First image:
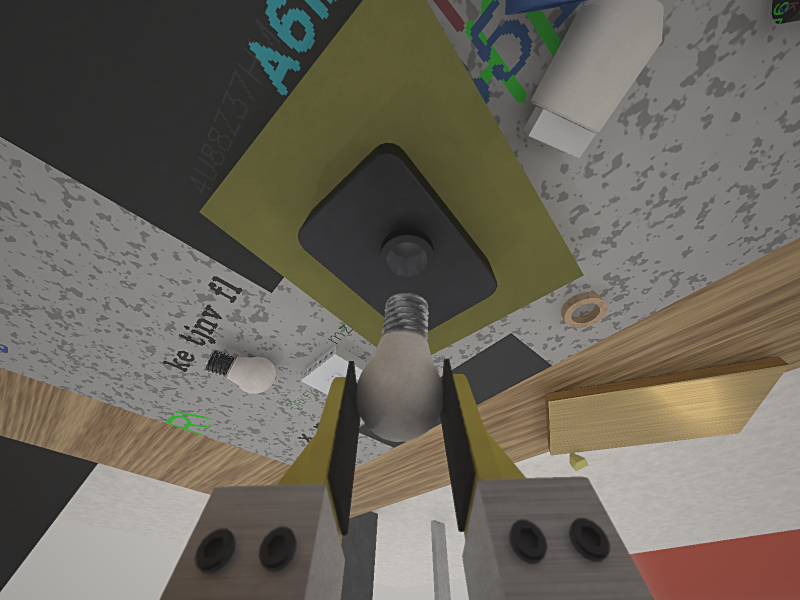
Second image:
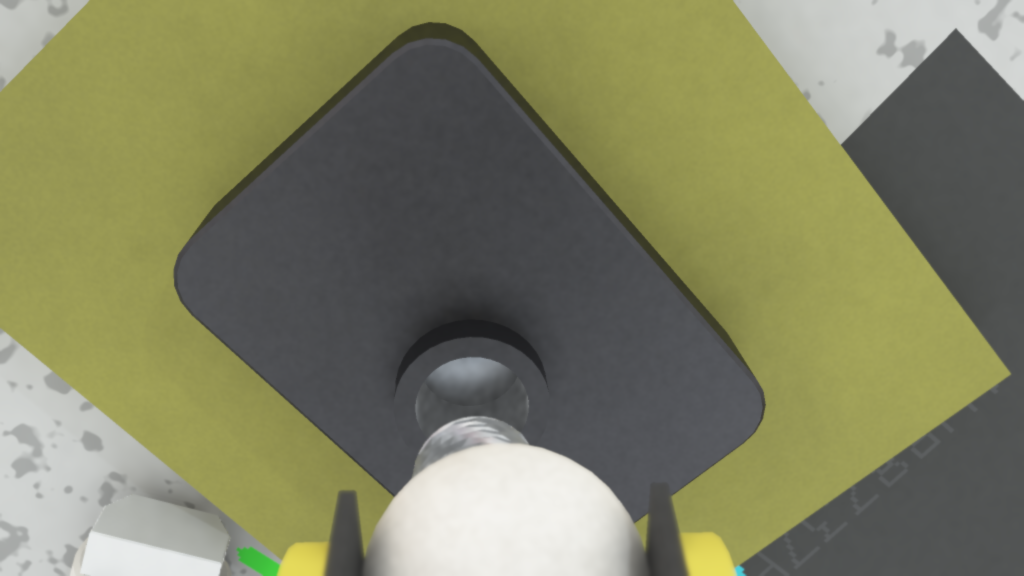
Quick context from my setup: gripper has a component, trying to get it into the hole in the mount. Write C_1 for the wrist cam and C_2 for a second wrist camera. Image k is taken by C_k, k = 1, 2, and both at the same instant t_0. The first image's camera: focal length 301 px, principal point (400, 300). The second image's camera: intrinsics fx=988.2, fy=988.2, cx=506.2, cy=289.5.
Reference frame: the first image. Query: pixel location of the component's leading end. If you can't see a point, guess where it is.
(407, 304)

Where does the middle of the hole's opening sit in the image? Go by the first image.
(407, 260)

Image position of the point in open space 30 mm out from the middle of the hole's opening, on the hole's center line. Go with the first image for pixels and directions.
(406, 314)

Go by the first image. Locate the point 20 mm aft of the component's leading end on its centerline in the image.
(402, 362)

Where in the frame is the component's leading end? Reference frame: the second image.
(475, 475)

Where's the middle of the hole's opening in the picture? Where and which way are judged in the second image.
(472, 408)

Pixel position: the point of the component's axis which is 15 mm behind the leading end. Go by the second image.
(488, 525)

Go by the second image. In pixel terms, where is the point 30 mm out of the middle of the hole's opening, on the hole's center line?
(479, 551)

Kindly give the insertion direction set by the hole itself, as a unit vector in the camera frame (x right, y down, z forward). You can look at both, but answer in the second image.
[-0.06, -0.38, 0.92]

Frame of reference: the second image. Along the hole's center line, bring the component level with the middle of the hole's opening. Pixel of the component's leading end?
(470, 383)

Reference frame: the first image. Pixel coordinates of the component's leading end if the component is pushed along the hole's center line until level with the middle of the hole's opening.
(407, 268)

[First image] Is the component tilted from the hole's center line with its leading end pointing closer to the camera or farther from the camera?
Closer

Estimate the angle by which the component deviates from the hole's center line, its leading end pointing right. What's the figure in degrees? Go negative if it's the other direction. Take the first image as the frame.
4

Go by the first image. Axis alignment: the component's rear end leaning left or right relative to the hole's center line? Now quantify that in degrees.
4 degrees left

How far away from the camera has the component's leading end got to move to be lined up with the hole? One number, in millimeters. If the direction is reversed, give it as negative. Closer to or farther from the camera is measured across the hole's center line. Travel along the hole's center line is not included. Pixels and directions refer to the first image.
-4

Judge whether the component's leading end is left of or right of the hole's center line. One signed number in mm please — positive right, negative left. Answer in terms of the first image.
0

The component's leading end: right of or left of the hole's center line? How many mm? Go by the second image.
0 mm

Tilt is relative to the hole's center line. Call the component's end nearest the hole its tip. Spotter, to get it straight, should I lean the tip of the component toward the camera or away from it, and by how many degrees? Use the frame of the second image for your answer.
Toward the camera, 14°
